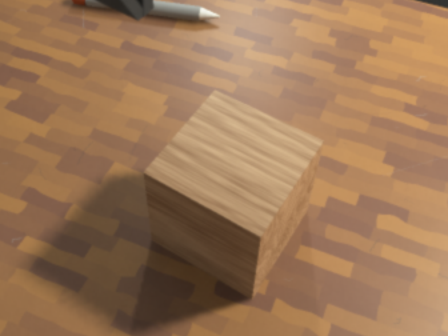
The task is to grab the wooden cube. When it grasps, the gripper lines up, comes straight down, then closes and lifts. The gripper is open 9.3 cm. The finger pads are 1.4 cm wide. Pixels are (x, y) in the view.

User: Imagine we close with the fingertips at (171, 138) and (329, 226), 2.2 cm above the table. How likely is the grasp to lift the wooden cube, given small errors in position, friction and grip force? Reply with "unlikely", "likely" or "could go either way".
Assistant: likely
